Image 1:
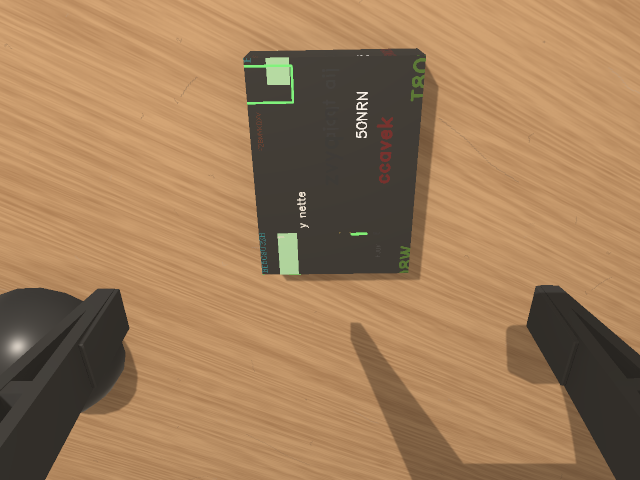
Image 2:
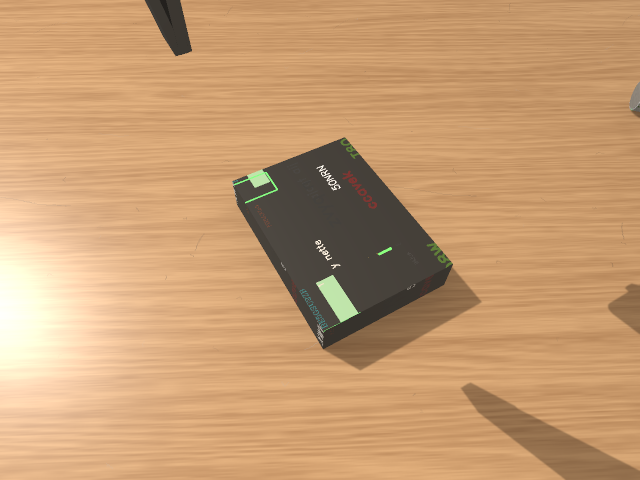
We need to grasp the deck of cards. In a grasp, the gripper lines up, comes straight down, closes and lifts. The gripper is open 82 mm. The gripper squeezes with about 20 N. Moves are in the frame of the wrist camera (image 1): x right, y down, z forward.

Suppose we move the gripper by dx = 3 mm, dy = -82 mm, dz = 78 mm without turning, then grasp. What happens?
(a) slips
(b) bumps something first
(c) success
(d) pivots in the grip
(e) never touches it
c

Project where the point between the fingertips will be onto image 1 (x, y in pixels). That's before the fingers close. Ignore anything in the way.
[330, 52]

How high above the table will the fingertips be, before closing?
5 mm
